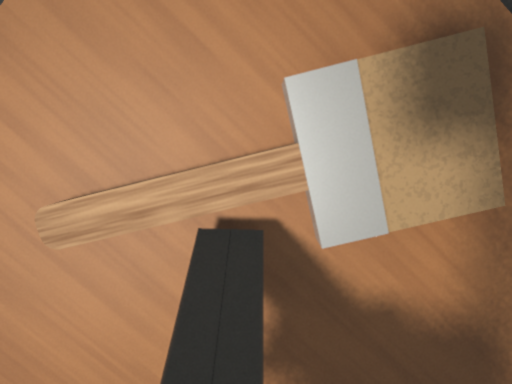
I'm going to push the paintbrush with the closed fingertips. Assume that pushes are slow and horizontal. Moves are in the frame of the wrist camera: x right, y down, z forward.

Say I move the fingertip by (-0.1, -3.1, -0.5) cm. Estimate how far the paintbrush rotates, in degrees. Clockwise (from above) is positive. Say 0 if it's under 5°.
17

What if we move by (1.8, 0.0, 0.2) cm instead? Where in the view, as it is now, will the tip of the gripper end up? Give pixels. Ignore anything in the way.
(275, 239)
